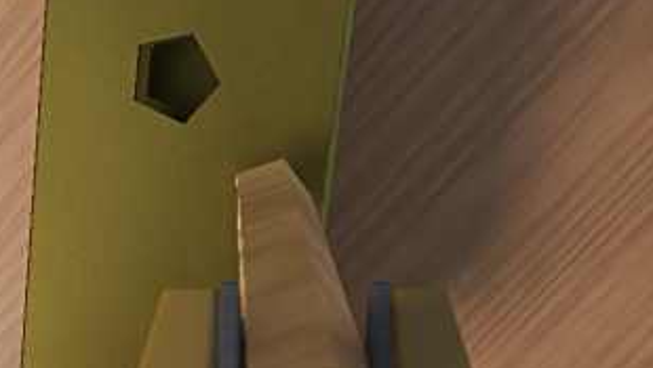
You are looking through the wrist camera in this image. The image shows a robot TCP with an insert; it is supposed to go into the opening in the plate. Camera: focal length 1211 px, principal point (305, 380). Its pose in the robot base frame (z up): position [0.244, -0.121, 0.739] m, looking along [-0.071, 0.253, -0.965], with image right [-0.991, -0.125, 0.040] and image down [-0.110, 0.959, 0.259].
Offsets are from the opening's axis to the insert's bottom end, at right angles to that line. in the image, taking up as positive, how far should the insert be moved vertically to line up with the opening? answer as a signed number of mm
+15.8 mm
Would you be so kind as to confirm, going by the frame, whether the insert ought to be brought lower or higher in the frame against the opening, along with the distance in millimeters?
Higher, 15.8 mm
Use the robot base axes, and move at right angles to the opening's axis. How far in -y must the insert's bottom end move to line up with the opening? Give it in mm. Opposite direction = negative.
14.0
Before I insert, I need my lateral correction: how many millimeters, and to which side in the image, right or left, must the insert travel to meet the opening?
13.3 mm, left
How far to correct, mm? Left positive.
13.3 mm
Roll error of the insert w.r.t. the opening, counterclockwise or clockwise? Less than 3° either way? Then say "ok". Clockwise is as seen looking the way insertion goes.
counterclockwise
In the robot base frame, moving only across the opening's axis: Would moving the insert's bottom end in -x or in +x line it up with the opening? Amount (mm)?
+x, 15.2 mm
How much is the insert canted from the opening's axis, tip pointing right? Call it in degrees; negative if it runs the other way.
-1
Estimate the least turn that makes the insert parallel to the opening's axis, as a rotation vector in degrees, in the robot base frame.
[5, 2, 0]
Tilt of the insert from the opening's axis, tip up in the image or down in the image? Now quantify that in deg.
up, 5°
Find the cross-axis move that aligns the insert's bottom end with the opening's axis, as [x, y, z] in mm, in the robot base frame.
[15.2, -14.0, 0.0]
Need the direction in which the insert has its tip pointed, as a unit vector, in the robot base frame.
[0.03, -0.08, -1.00]
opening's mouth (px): (174, 77)
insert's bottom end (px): (270, 197)
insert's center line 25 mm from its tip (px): (278, 239)
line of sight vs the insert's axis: 12°
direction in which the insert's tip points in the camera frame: [-0.06, -0.34, 0.94]
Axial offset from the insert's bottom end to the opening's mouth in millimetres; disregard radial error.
Hard to tell when looking along the axis: probably 5 to 24 mm. A side view would help.
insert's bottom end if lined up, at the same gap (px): (169, 78)
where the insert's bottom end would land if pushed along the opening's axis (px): (270, 190)
